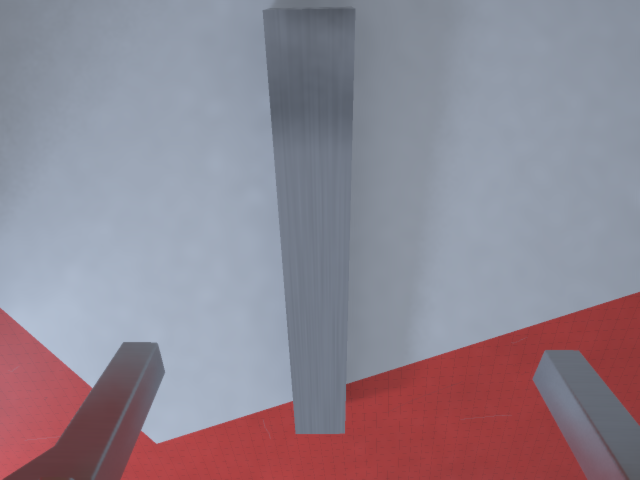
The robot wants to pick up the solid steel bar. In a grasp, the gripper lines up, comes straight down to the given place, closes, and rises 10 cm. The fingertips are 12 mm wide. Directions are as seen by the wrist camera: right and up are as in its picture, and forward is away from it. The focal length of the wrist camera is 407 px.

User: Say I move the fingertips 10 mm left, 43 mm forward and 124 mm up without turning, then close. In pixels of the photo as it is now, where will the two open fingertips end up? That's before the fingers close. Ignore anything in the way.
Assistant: [180, 0] and [453, 7]

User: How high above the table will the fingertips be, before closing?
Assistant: 12 mm

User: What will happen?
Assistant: It swings in the fingers, since they grip too far from its center of mass.

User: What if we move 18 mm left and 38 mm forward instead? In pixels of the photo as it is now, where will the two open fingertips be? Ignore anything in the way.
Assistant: [151, 328] and [433, 334]

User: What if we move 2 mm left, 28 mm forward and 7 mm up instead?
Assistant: [187, 315] and [488, 321]

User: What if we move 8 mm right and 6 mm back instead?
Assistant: [181, 363] and [579, 371]

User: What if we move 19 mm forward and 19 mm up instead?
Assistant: [184, 281] and [507, 288]

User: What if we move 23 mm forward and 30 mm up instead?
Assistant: [188, 246] and [501, 253]

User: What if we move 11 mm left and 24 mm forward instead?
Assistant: [156, 337] and [466, 343]
